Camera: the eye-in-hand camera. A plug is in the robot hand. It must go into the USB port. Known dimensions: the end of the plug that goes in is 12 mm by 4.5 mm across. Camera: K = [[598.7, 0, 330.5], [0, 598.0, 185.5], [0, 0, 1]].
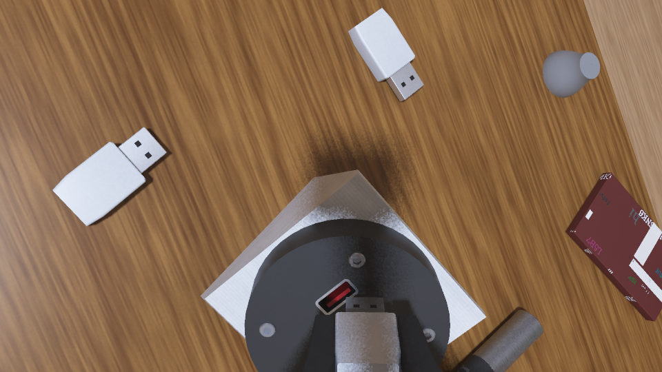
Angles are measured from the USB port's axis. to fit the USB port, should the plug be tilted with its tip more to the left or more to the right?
left

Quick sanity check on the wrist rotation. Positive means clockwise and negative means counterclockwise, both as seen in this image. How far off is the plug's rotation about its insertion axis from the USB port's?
41°

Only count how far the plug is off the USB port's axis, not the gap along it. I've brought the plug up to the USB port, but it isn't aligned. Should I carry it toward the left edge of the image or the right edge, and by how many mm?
The left edge, 8.8 mm

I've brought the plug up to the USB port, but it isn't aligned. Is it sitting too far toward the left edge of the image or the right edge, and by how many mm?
The right edge, 8.8 mm
